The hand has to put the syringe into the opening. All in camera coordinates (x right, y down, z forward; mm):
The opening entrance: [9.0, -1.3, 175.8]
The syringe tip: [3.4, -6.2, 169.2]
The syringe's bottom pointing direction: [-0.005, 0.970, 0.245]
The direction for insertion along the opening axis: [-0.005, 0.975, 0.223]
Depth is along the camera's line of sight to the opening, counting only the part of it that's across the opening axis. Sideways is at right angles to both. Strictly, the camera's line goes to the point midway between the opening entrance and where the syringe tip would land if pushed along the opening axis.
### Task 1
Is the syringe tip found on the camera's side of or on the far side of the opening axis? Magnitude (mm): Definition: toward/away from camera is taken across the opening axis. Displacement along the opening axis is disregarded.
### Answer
5.6 mm to the camera's side
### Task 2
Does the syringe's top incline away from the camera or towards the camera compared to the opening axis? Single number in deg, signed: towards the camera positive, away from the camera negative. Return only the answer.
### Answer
1
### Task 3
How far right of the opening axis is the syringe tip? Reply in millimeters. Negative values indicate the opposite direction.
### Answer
-5.5
